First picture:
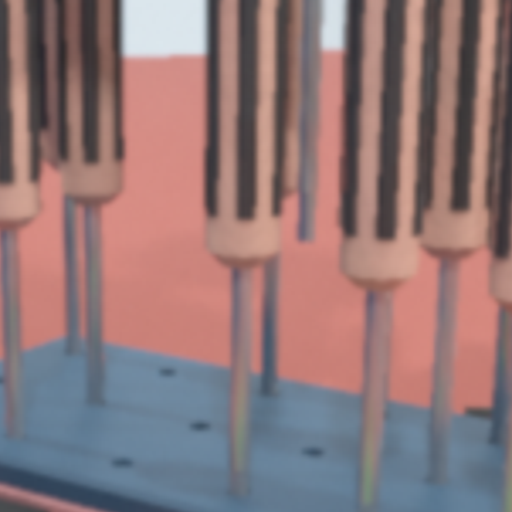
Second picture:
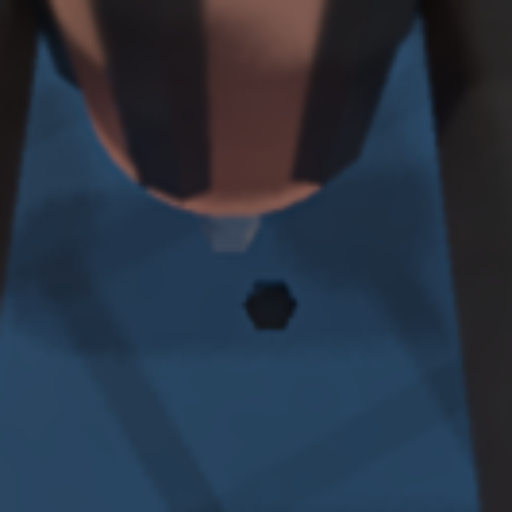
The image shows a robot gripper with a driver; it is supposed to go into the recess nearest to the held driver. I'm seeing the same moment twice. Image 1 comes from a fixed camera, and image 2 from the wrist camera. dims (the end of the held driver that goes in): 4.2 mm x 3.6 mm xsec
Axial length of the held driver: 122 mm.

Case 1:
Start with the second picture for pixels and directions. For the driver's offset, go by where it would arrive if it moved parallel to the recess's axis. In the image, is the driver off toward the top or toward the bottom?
Top

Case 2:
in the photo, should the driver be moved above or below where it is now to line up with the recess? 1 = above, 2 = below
2

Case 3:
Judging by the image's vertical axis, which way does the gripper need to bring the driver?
Down

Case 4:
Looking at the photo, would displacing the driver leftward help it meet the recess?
No

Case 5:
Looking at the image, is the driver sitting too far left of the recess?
Yes

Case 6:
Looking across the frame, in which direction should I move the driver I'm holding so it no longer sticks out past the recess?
To the right.
